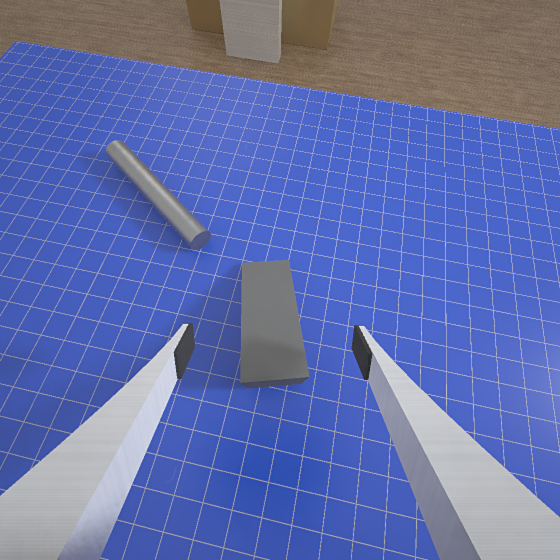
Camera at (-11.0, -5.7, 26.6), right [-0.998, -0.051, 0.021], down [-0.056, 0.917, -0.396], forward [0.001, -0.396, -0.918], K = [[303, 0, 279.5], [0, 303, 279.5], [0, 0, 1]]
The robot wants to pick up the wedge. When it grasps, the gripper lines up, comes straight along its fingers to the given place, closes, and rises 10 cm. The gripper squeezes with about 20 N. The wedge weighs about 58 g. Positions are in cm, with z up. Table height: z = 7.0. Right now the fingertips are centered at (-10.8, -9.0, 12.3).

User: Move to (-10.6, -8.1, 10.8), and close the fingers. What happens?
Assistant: It's held firmly, and lifts cleanly.
